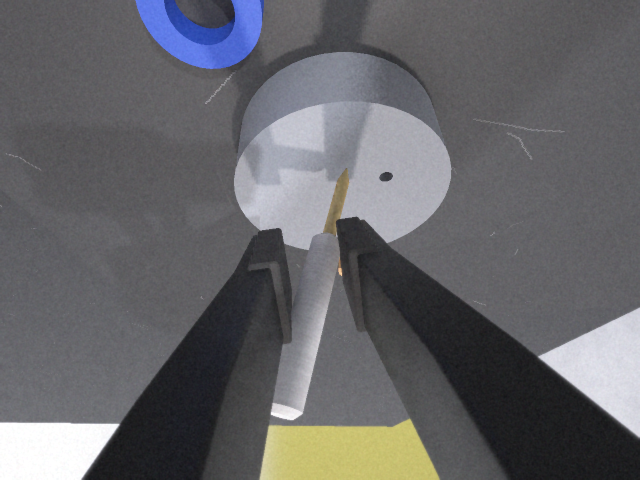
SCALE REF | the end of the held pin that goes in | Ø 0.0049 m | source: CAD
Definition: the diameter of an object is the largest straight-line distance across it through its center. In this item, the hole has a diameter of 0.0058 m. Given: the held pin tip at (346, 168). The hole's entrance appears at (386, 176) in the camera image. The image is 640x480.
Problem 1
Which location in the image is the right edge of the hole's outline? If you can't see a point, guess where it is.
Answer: (392, 175)
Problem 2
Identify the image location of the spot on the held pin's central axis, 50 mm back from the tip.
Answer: (318, 275)
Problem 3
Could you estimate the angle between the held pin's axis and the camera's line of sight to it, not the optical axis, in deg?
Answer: 46.5°
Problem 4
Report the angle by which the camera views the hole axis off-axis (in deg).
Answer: 46.5°
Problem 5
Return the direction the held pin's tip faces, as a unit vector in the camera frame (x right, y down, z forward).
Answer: [0.23, -0.82, 0.53]
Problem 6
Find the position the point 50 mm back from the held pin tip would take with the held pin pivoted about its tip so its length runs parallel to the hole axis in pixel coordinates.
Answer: (357, 275)
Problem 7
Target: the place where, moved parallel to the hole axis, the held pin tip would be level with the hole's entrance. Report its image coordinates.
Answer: (346, 165)
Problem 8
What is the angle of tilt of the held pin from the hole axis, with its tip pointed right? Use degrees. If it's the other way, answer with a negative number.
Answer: 14.9
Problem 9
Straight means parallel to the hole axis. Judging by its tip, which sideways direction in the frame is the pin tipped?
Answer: Right
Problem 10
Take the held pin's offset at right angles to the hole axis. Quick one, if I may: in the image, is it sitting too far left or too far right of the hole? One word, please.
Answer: left
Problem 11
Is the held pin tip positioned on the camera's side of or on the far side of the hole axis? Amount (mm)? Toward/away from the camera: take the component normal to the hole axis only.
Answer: camera's side, 10.2 mm
